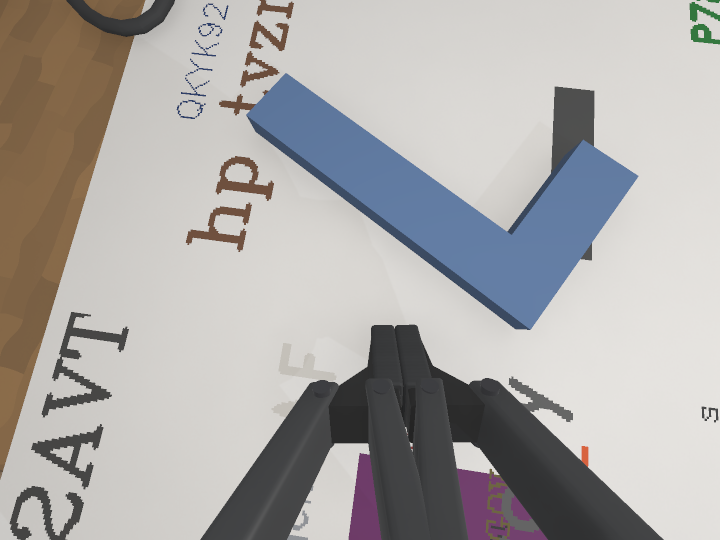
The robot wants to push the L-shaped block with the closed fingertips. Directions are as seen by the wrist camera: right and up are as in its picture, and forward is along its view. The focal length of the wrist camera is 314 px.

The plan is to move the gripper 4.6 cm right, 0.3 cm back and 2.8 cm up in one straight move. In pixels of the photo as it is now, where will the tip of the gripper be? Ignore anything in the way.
[531, 264]

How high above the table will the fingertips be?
1.2 cm

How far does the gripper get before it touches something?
About 2.7 cm

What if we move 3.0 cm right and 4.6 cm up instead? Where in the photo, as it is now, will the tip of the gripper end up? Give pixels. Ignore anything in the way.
[479, 211]

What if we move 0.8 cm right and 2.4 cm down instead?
[417, 412]

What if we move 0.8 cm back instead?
[396, 350]
